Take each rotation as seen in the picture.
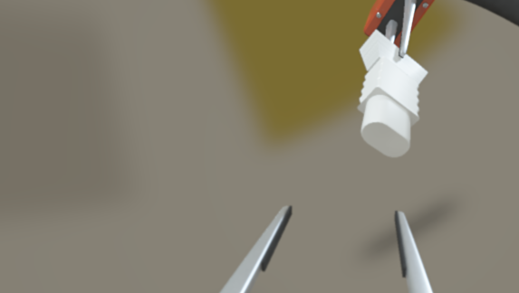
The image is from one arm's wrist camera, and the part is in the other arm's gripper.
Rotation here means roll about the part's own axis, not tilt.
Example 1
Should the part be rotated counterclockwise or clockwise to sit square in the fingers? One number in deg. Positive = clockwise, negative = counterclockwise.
-6
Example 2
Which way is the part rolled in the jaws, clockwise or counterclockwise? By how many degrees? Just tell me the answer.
clockwise, 6°
